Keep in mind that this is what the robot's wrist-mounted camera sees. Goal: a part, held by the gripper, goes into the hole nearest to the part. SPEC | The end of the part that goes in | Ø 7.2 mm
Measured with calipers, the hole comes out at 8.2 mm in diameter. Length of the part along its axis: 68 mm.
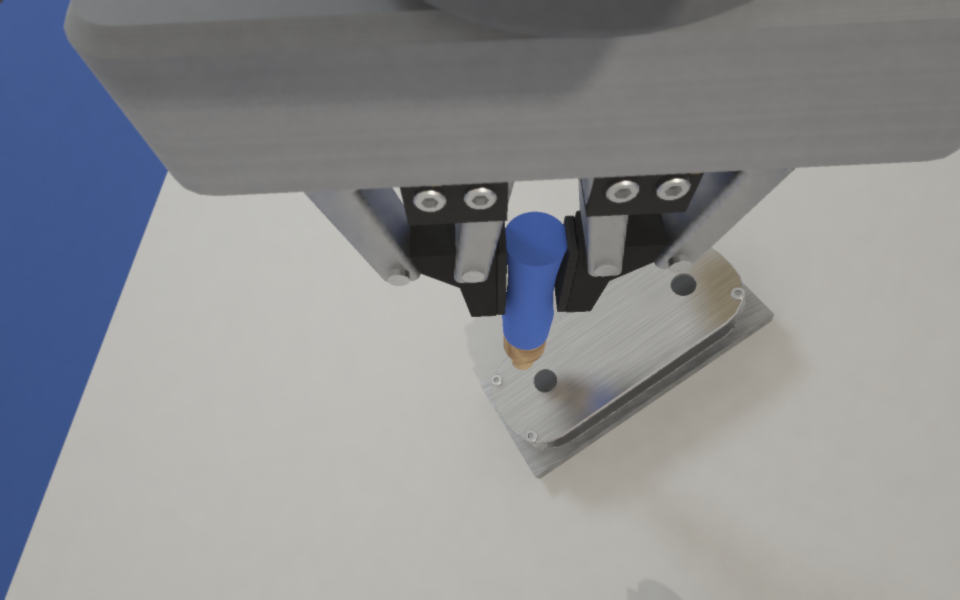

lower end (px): (522, 359)
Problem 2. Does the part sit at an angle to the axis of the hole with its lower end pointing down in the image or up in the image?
down
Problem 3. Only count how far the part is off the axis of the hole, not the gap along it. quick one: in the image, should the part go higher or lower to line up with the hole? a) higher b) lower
b
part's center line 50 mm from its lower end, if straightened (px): (466, 301)
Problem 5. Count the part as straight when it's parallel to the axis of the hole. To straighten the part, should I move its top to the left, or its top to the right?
Top to the left
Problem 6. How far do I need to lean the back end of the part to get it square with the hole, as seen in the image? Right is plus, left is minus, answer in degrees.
-18°
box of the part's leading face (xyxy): [511, 349, 533, 370]
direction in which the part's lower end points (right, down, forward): [0.03, 0.46, 0.89]
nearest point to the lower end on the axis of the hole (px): (531, 365)
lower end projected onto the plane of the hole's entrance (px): (537, 374)
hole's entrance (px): (545, 380)
